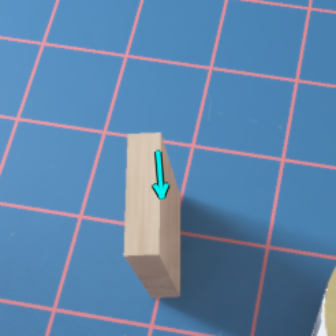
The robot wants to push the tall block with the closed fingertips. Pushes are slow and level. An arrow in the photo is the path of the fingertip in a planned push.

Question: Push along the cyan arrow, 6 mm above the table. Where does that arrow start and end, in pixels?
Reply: From (158, 152) to (161, 196)

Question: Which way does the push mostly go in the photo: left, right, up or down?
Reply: down

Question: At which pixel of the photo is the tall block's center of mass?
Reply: (155, 221)

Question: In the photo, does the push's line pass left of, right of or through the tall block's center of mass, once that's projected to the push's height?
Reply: Through it

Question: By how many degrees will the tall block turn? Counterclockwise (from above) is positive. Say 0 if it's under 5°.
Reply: 0
